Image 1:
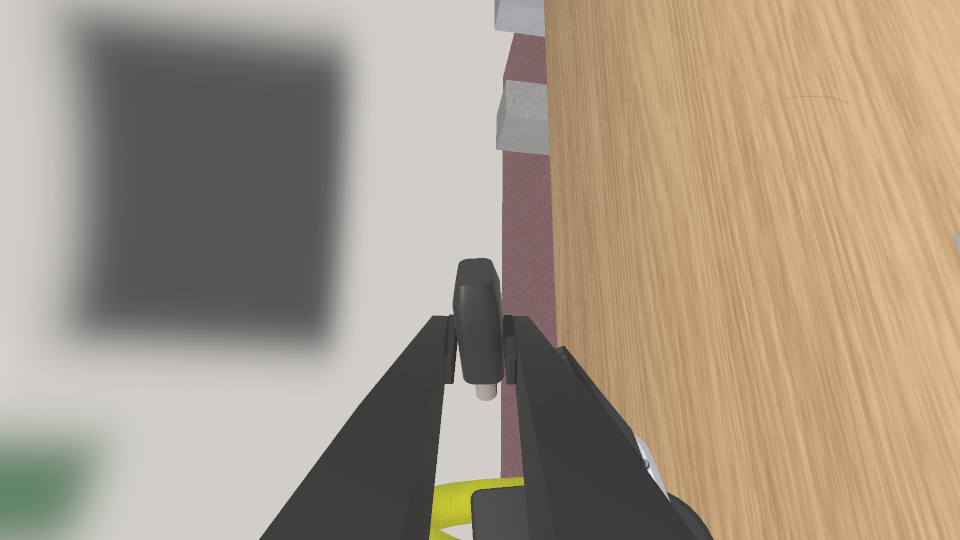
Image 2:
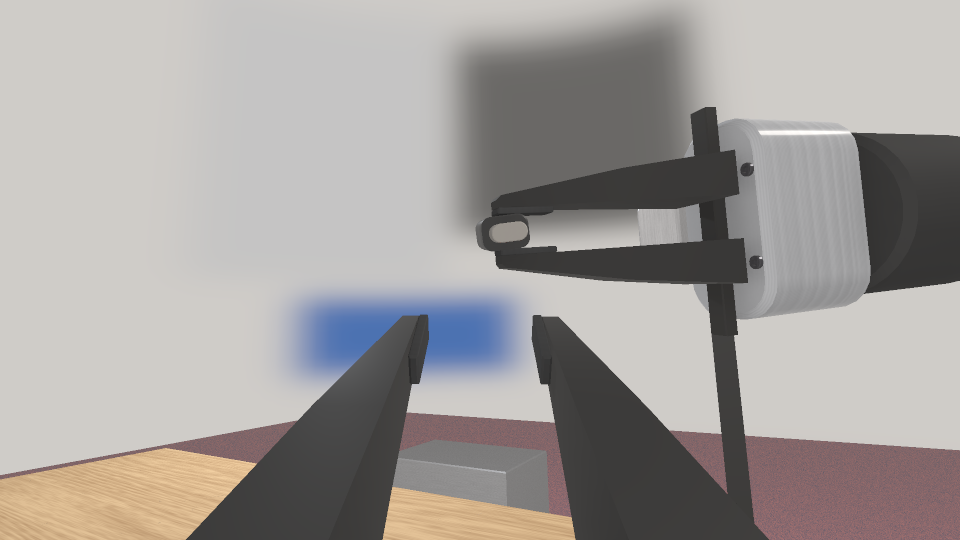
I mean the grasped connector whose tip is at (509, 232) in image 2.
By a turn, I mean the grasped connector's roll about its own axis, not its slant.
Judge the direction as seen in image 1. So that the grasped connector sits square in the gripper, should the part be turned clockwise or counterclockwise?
counterclockwise
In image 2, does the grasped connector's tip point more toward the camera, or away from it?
toward
